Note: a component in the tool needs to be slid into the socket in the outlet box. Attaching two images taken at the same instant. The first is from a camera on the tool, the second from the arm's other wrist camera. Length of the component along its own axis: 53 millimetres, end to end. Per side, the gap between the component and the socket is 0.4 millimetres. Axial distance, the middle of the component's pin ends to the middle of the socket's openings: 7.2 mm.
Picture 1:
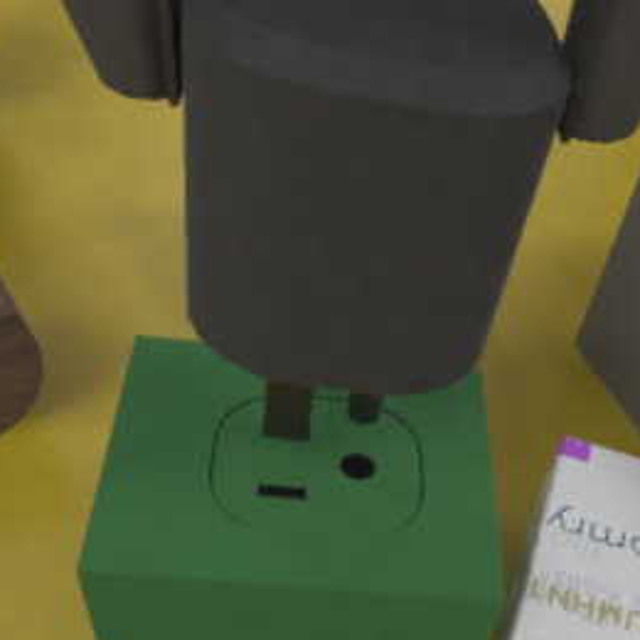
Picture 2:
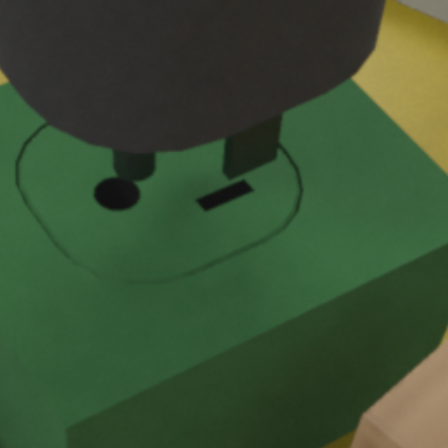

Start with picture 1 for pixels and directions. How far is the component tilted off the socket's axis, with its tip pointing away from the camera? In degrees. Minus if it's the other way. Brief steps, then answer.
If it were straight, the component would be seen about 48° from end-on
It's seen about 48° from end-on
Its rear end leans 48 - 48 = 0°
So: 0
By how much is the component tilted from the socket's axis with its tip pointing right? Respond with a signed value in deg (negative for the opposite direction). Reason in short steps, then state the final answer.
Tip at (322, 411)
50 mm back along its center line: (382, 25)
If it were straight, that would be at (359, 23)
The difference has a component of 22.6 px right
At about 10.32 px/mm, that's 22.6 / 10.32 = 2.2 mm
Its rear end leans asin(2.2 / 50) = 3° that way, so its tip points left
So: -3
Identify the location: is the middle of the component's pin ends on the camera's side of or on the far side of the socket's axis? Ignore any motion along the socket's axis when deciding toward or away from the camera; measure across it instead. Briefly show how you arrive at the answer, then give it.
Picture 1: tip at (322, 411), socket at (319, 463)
Picture 2: tip at (179, 149), socket at (159, 176)
Let g be the gap along the axis, d the offset away from picture 1's camera, and s the offset to the right in picture 1
s ≈ -0.2 mm
In picture 1 it looks 7.5 mm out along the axis: 0.7 g + 0.72 d = 7.5
In picture 2 it looks 3.1 mm out along the axis: 0.71 g - 0.6 d - 0.38 s = 3.1
Solving: g = 7.2 mm, d = 3.4 mm
So: far side
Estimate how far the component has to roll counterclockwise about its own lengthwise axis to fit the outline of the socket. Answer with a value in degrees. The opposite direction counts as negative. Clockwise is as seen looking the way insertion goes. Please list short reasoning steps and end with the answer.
Across its tip, its midline runs from (266, 404) to (377, 418)
Matched to the socket, that would run from (266, 404) to (377, 418)
So it's rolled about 0°
So: 0
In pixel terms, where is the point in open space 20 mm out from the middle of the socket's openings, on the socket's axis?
(329, 355)
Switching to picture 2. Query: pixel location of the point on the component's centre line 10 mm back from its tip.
(182, 80)
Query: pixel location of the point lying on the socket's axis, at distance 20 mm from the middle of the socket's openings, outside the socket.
(168, 36)
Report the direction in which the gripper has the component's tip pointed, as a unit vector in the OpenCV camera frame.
[-0.03, 0.52, 0.86]
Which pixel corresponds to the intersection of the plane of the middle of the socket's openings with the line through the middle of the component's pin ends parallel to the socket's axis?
(176, 194)
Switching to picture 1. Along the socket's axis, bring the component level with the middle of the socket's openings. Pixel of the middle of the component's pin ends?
(319, 446)
